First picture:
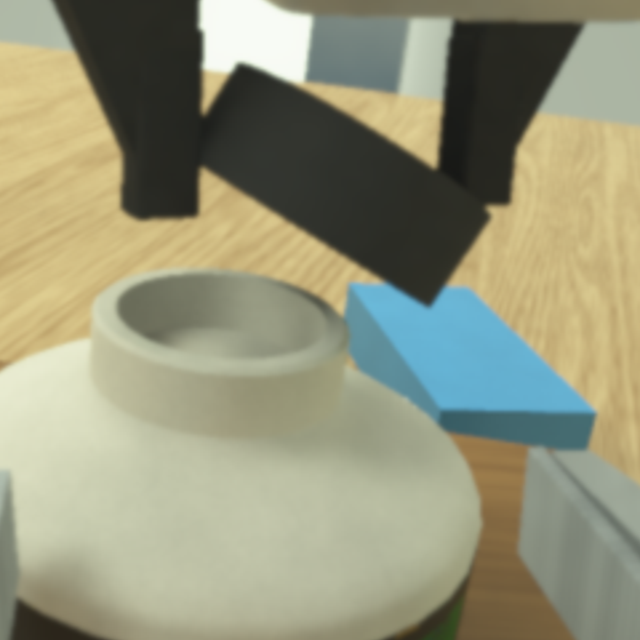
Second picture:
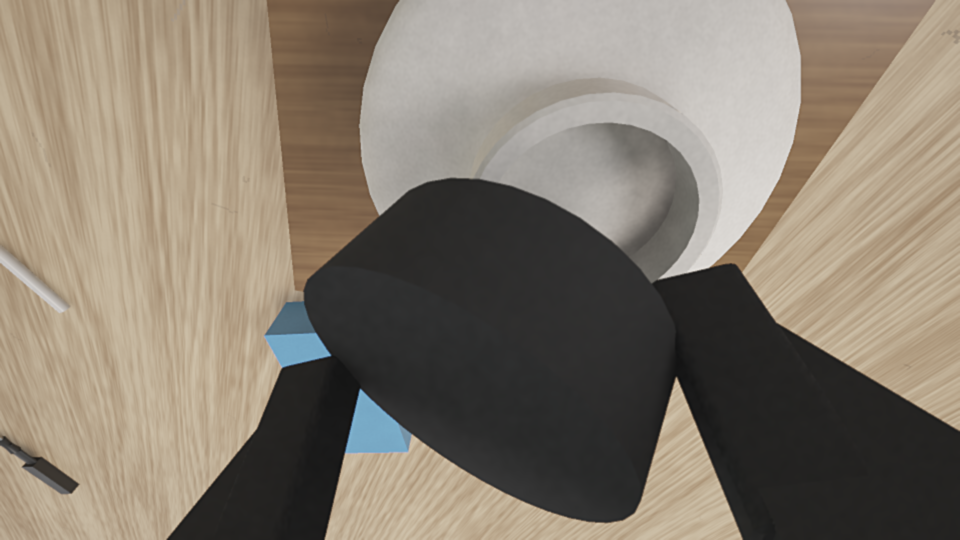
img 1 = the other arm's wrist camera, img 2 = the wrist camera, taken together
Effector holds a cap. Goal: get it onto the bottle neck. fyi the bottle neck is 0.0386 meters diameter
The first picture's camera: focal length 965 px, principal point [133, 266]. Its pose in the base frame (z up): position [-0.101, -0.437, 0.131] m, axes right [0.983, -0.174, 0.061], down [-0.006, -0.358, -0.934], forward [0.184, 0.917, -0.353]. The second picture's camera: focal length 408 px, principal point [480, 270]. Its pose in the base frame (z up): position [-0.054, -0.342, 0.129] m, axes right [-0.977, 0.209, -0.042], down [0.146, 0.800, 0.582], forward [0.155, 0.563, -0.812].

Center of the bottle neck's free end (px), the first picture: [220, 311]
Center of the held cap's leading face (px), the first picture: [302, 229]
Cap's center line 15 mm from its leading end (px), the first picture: [356, 145]
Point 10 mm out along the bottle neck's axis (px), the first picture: [226, 249]
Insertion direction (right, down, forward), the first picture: [-0.06, 0.93, 0.35]
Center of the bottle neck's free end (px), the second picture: [589, 228]
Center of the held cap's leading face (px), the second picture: [510, 314]
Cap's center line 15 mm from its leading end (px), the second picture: [453, 402]
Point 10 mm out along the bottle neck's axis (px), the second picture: [602, 265]
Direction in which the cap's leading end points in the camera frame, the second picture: [0.50, -0.64, 0.58]
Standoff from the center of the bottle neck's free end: 11.3 mm
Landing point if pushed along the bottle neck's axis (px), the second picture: [508, 268]
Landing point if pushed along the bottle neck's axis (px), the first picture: [293, 297]

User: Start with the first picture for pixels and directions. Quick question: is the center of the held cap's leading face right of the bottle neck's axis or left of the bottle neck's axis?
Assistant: Right

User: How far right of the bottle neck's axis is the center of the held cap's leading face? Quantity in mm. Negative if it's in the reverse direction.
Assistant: 10.8

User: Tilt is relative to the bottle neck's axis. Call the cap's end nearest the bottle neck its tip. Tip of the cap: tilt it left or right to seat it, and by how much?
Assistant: Right by 26°

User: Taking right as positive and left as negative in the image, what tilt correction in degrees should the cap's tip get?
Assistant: 26°

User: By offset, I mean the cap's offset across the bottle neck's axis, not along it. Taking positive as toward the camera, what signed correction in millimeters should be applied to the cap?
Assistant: +9.4 mm

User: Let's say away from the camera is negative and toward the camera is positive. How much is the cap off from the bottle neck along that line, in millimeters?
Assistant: -9.4 mm

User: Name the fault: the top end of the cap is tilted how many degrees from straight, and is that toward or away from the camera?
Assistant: 16 degrees away from the camera

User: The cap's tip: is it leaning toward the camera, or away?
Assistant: toward

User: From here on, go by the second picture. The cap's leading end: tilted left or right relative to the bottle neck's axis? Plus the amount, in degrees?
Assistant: Right, 30°

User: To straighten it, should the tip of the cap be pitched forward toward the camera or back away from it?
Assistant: The tip should be pitched back away from the camera.
